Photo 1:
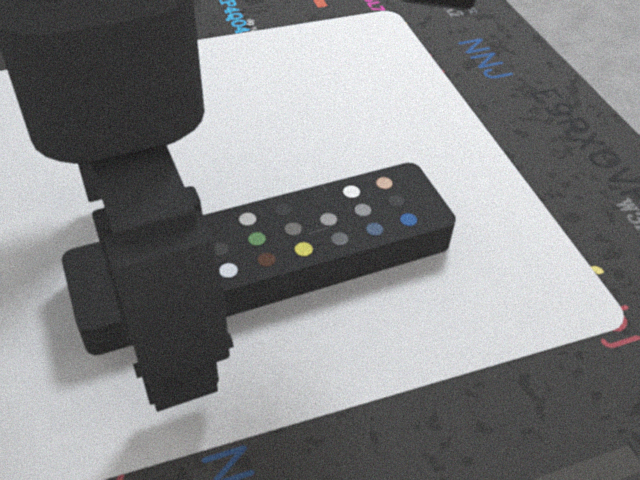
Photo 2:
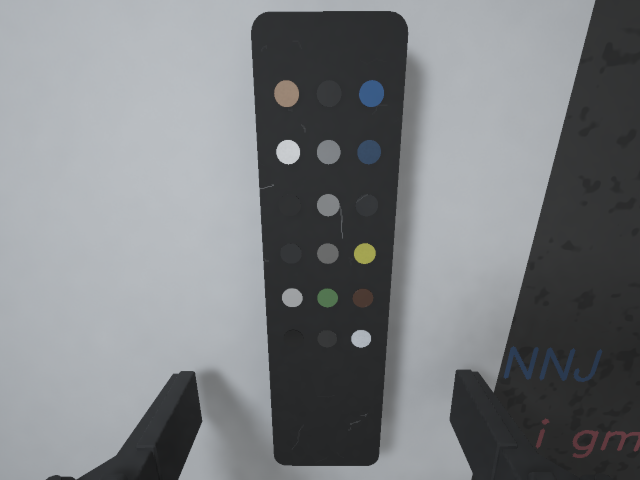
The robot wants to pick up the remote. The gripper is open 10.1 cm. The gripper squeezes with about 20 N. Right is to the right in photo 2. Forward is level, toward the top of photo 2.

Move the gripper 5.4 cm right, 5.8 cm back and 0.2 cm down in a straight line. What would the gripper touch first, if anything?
The remote
